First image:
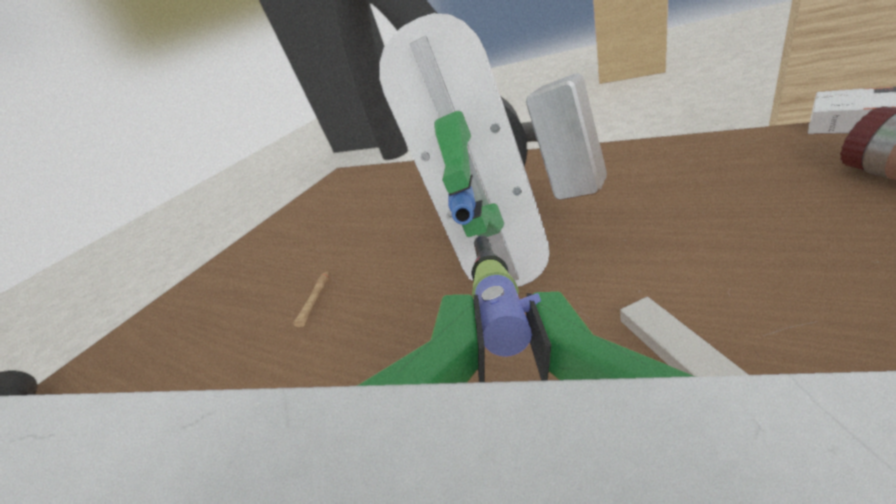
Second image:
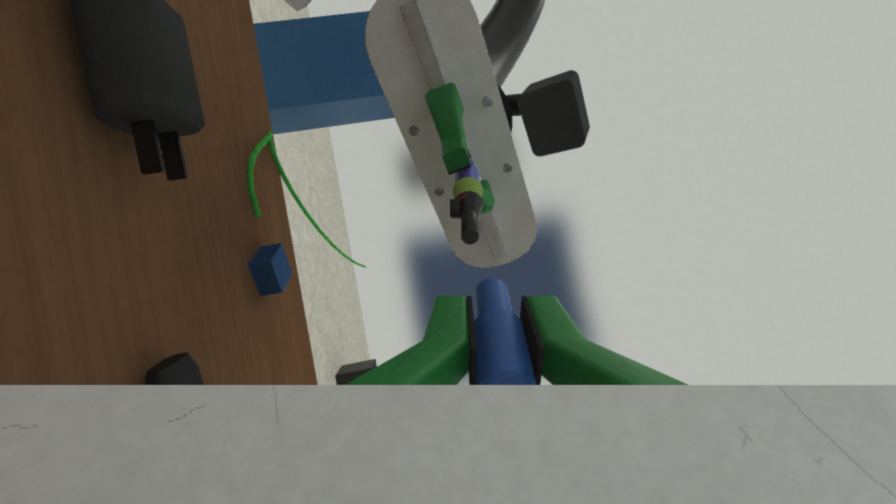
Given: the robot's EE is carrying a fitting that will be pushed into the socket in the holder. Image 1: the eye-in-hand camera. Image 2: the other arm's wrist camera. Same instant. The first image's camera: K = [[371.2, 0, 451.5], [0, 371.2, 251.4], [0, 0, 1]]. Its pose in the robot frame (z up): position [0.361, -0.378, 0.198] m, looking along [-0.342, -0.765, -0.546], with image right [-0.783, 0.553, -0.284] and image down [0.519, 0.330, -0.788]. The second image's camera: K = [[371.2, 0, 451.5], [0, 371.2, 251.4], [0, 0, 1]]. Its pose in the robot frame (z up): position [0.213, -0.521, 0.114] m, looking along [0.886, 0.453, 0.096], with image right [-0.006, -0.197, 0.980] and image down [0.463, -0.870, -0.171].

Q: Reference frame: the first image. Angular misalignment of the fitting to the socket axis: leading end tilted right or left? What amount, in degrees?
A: 1° left
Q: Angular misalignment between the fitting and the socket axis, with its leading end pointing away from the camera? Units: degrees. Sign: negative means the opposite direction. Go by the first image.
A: +1
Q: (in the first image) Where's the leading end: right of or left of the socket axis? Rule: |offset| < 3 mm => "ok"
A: right
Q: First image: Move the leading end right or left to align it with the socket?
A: left
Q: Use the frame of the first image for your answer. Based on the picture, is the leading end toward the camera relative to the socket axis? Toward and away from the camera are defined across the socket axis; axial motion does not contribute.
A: no
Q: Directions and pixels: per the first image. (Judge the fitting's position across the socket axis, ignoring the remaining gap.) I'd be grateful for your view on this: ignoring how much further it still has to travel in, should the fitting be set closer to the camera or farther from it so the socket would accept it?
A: closer
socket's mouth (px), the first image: (462, 214)
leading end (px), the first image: (481, 242)
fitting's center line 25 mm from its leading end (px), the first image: (490, 276)
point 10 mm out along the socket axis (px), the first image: (463, 223)
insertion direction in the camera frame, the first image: [0.00, -0.41, 0.91]
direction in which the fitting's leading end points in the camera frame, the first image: [-0.02, -0.39, 0.92]
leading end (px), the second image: (470, 237)
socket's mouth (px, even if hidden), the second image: (491, 290)
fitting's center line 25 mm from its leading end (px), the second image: (468, 201)
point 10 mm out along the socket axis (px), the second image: (487, 269)
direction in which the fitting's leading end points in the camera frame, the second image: [-0.02, 0.54, -0.84]
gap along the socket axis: 20.8 mm
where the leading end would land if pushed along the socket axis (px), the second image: (473, 276)
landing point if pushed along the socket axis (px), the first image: (477, 221)
